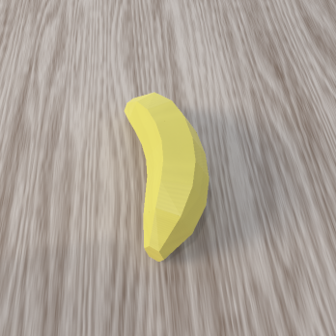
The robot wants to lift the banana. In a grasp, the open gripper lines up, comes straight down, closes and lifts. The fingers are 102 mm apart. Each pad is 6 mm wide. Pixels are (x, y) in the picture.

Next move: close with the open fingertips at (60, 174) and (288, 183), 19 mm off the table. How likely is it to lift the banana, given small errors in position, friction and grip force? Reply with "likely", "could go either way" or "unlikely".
could go either way
